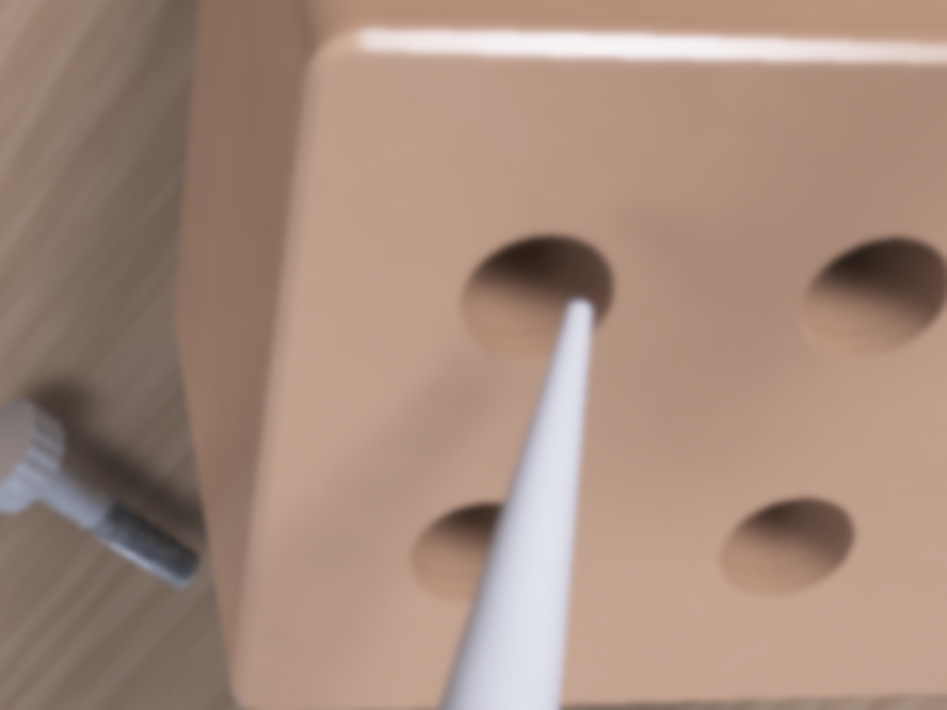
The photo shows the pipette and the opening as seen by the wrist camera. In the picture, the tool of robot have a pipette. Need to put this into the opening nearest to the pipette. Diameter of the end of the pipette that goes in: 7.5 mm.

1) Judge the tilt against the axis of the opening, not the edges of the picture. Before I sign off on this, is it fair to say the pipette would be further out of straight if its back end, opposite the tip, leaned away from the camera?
Yes
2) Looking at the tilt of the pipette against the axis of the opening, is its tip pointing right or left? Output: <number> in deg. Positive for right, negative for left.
22
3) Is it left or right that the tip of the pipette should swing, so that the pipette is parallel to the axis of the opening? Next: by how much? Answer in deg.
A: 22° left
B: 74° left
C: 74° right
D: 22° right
A
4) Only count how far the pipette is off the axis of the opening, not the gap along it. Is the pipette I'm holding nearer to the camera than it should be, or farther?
It's nearer than it should be.
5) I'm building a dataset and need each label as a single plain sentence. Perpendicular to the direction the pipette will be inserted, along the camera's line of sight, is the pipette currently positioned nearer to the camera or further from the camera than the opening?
It is positioned nearer to the camera.
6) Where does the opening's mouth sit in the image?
(537, 298)
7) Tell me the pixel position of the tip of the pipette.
(579, 309)
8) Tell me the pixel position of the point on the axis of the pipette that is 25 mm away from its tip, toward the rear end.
(511, 649)
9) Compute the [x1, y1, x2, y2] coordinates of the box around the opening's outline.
[459, 234, 614, 358]
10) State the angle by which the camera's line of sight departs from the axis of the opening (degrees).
42°
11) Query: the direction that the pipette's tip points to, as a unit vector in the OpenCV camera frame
[0.19, -0.90, 0.40]
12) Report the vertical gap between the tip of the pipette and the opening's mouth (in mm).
8 mm
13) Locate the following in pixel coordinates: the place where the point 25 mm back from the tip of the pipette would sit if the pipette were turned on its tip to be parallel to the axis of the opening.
(665, 597)
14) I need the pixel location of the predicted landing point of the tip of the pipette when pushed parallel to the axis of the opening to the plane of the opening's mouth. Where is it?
(555, 230)
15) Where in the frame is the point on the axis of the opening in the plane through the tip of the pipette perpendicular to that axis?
(559, 377)
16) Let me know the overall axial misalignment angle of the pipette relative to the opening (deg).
23°
